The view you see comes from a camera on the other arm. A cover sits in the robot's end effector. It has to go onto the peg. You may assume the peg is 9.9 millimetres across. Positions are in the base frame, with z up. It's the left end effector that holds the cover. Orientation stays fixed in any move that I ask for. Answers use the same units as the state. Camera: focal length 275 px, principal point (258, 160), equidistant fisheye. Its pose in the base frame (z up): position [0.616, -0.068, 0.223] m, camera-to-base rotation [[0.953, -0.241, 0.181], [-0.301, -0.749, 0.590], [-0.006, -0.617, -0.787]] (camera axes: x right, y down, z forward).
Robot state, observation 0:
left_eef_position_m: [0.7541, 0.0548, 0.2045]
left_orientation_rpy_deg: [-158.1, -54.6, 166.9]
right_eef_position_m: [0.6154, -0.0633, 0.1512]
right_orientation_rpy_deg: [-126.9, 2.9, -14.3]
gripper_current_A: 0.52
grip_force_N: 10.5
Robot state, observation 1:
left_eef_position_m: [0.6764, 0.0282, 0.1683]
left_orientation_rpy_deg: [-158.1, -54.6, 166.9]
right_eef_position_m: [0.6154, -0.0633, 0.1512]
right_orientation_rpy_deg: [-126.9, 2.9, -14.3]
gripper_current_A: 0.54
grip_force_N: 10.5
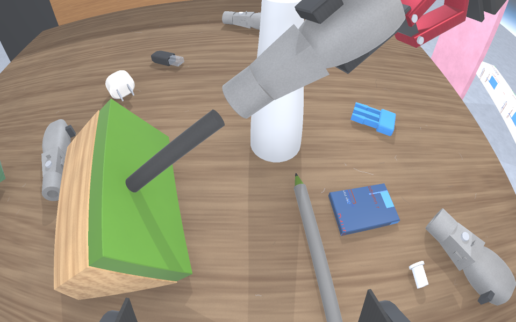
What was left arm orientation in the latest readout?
[-158.1, -54.6, 166.9]
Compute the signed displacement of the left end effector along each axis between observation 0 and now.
[-0.0777, -0.0266, -0.0362]
